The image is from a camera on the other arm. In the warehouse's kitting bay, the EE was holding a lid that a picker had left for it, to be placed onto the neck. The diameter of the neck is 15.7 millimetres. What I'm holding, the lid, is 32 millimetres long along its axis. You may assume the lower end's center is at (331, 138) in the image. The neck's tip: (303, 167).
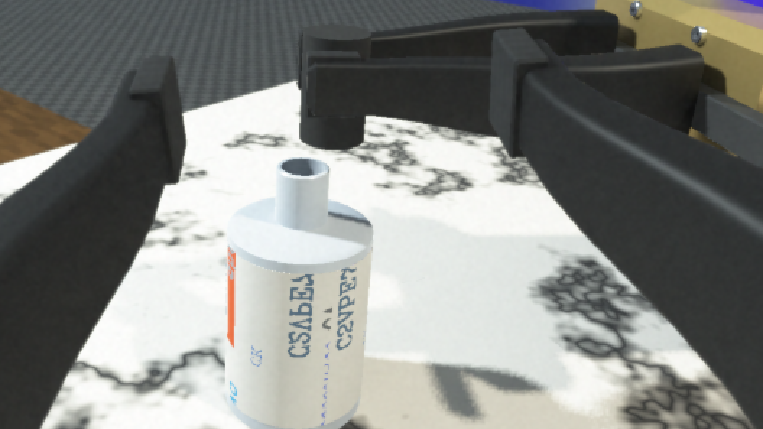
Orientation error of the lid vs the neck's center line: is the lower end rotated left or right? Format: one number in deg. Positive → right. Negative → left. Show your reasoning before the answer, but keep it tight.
Lower end at (331, 138)
30 mm back along its center line: (337, 38)
If it were straight, that would be at (337, 38)
The difference has a component of 0.0 px right
At about 3.58 px/mm, that's 0.0 / 3.58 = 0.0 mm
Its tail end leans asin(0.0 / 30) = 0° that way
So: 0
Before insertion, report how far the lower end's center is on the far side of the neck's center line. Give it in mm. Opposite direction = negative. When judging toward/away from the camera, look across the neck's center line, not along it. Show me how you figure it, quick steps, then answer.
Lower end at (331, 138), neck at (303, 167)
Gap along the axis ≈ 6.9 mm
Pushed straight on, it lands at (330, 160)
Its miss has a component of 8.1 px to the far side
Scale that way ≈ 1.33 px/mm
Offset = 8.1 / 1.33 = 6.1 mm
So: 6.1
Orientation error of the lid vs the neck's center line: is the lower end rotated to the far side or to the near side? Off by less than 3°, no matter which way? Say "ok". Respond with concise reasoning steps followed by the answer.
If it were straight, the lid would be seen about 69° from end-on
It's seen about 69° from end-on
Its tail end leans 69 - 69 = 0°
So: ok
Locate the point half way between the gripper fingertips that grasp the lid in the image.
(302, 71)
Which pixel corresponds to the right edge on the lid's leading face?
(363, 140)
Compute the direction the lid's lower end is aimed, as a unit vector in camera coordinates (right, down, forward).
[-0.04, 0.94, 0.34]
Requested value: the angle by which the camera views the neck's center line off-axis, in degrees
67°
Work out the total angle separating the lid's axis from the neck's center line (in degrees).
0°
